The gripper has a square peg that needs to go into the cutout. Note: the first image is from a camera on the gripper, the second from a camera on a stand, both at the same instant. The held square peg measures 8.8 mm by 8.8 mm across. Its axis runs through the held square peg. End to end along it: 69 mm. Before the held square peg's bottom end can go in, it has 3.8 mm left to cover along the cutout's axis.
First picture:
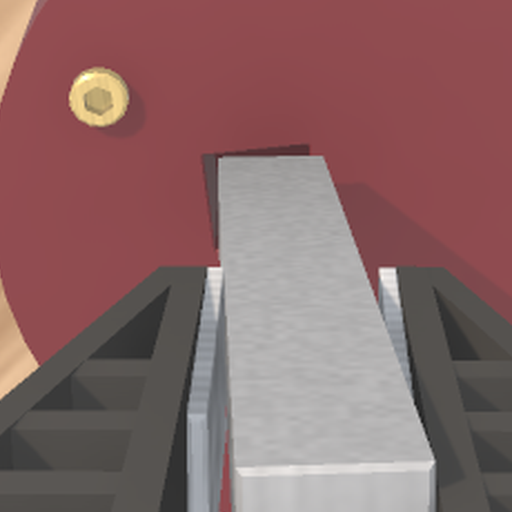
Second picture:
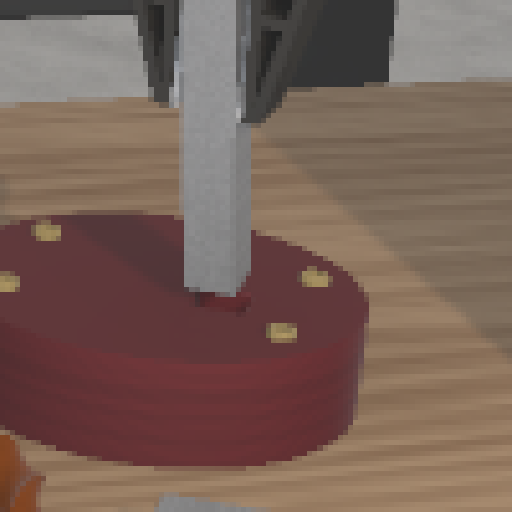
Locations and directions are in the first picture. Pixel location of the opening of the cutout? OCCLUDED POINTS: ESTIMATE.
(261, 198)
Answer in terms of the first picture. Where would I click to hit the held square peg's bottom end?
(270, 206)
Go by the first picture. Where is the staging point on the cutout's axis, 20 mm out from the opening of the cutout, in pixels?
(263, 311)
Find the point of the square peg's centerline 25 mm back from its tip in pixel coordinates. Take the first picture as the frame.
(286, 288)
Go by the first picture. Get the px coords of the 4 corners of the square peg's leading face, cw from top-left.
(217, 156), (322, 154), (323, 256), (219, 258)
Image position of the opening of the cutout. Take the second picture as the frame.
(221, 300)
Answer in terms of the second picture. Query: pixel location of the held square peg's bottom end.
(217, 280)
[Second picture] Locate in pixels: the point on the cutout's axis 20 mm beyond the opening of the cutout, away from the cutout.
(233, 187)
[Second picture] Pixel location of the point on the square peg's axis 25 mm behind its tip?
(217, 148)
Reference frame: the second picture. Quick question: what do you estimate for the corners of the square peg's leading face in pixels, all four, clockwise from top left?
(201, 262), (251, 271), (233, 297), (183, 288)
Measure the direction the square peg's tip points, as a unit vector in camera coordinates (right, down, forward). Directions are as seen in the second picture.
[0.06, 0.87, 0.49]
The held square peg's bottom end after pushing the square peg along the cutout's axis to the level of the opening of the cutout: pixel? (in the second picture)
(215, 301)
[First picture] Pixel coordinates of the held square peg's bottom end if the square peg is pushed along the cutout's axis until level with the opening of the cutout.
(270, 187)
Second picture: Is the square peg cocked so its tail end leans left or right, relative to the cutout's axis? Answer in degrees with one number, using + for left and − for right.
5
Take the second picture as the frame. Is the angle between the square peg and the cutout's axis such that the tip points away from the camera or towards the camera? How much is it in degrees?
11° away
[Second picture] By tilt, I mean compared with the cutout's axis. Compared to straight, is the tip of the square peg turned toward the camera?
No
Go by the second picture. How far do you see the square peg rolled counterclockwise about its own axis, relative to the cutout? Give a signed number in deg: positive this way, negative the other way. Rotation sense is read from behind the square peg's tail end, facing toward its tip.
-6
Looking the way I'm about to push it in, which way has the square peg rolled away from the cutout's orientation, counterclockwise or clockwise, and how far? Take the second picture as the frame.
Clockwise, 6°.
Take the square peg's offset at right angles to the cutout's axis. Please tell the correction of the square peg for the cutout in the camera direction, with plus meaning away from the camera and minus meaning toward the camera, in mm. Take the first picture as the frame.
+1 mm
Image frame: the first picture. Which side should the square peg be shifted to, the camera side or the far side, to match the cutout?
The far side, 1 mm.
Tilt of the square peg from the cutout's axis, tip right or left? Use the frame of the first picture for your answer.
left
